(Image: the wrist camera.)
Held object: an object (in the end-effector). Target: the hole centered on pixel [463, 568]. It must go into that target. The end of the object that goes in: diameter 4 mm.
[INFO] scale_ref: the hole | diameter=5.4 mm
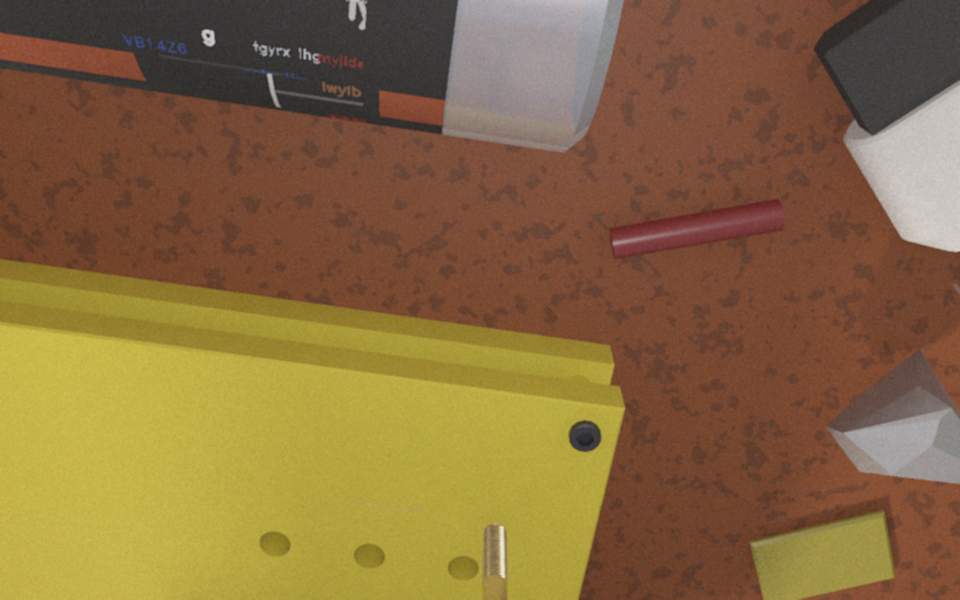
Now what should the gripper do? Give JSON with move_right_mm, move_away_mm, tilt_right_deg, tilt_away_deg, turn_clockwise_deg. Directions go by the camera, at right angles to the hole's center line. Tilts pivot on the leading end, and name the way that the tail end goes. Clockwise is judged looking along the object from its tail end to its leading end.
{"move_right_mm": -5.2, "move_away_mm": 10.0, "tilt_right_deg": 0, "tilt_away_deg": 0, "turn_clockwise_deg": 0}
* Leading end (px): (494, 532)
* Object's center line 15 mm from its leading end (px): (495, 593)
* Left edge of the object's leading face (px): (482, 531)
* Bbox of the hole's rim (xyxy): [447, 555, 478, 580]
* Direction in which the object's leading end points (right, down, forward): [0.02, -0.41, 0.91]
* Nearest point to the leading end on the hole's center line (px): (462, 579)
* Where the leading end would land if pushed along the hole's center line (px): (494, 521)
